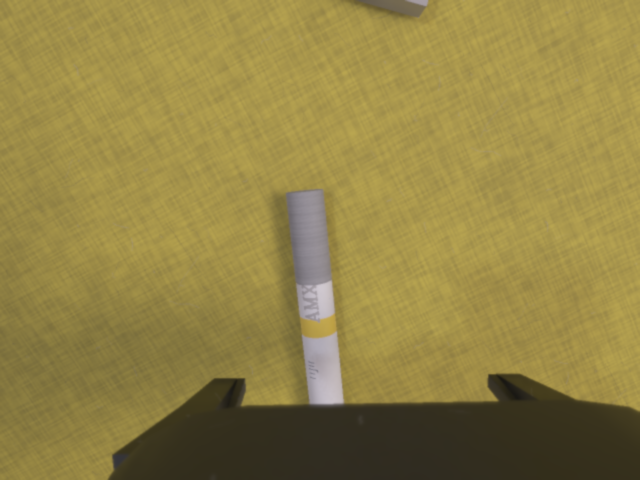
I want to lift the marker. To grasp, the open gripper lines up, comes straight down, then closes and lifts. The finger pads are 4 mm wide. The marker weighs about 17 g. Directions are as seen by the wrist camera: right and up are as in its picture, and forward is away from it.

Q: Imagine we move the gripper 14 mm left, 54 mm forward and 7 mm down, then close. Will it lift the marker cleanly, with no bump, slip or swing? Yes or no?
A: No

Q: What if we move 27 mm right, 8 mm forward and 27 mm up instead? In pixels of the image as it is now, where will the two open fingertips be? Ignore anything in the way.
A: [336, 287] and [560, 284]

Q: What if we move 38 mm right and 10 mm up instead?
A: [376, 349] and [617, 345]

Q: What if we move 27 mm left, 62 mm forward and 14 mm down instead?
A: [212, 364] and [369, 361]

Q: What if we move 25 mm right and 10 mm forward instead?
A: [331, 372] and [552, 368]

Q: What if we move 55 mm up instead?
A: [246, 192] and [486, 189]

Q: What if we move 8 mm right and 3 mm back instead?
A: [272, 388] and [520, 383]

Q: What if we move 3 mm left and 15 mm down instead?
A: [236, 434] and [477, 430]

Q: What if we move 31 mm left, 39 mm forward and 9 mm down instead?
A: [185, 370] and [366, 368]
